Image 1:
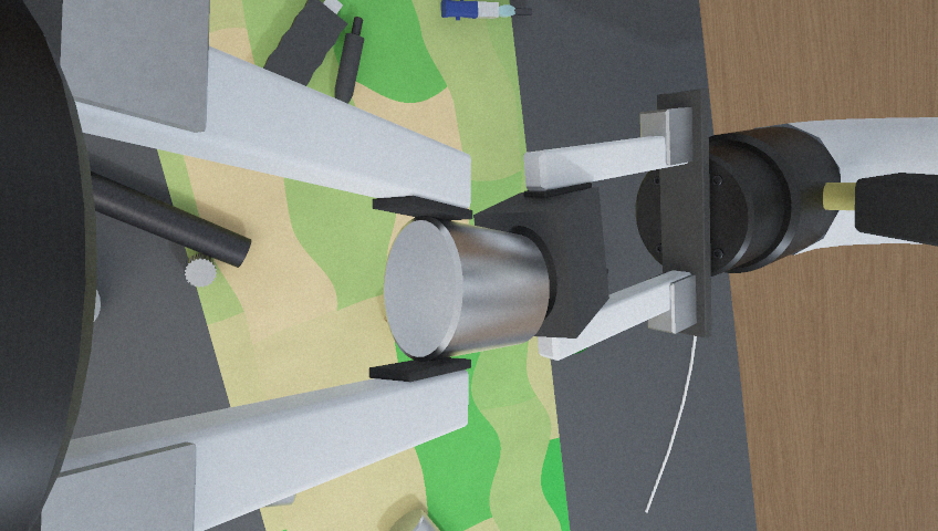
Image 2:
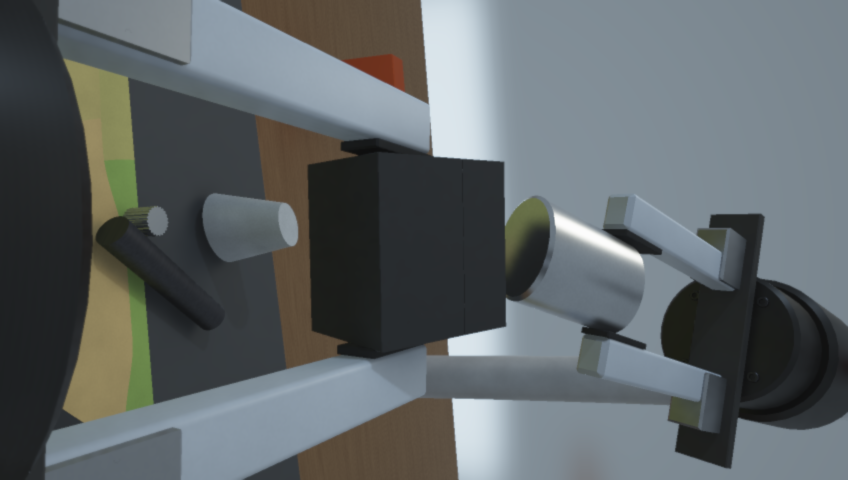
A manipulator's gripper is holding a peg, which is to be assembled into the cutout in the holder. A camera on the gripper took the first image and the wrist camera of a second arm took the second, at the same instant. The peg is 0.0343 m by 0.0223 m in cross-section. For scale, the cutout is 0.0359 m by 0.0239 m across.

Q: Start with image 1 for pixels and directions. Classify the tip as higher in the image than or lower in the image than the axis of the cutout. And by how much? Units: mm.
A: 3 mm higher
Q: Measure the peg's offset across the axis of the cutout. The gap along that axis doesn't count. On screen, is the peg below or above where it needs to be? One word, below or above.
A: above
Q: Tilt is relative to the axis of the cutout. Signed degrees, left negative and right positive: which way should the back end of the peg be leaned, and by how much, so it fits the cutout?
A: +2.5°
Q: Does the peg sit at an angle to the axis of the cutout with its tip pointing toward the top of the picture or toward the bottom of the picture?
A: Down
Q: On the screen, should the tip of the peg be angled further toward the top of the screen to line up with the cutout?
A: Yes
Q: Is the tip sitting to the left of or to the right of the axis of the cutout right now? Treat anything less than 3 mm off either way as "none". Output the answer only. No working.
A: Right
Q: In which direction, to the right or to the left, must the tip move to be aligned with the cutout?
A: Left
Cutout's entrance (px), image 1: (524, 276)
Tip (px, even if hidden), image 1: (517, 289)
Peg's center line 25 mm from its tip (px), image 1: (480, 288)
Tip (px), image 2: (522, 246)
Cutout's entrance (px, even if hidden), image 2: (463, 243)
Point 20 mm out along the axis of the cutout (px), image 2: (508, 240)
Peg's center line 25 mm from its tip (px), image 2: (569, 267)
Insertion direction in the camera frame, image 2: [-0.77, 0.04, -0.64]
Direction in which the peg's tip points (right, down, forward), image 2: [-0.74, -0.29, -0.61]
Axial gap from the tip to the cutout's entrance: 19 mm
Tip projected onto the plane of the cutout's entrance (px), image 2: (478, 249)
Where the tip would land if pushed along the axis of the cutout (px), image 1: (540, 271)
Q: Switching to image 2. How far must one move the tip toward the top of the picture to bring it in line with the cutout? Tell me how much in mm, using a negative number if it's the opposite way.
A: 2
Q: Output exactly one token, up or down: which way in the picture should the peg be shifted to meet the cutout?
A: up
